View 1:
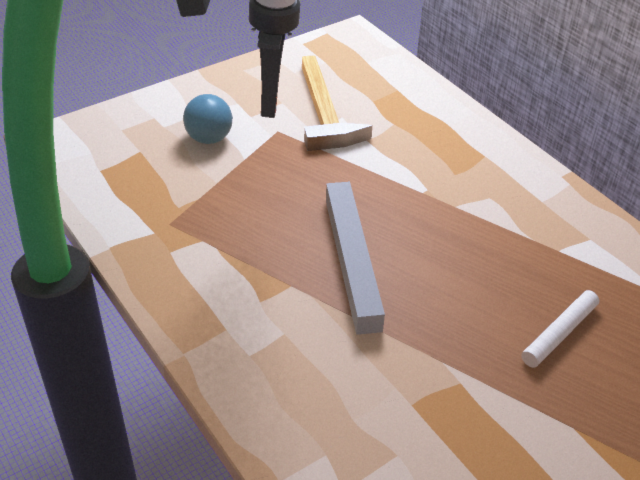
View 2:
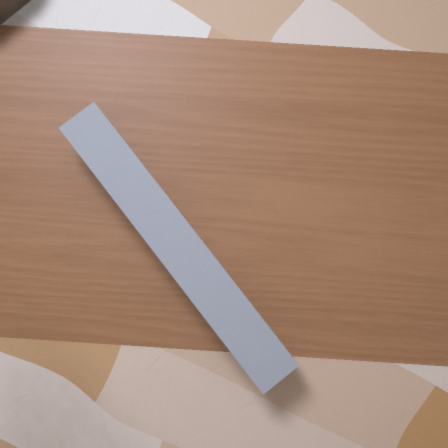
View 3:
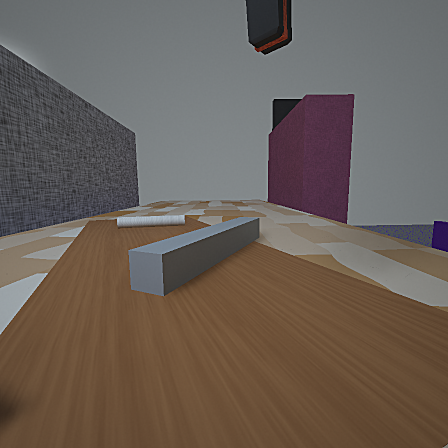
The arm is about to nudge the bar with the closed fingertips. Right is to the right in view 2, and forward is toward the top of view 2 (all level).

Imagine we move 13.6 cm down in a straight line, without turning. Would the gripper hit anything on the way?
No.
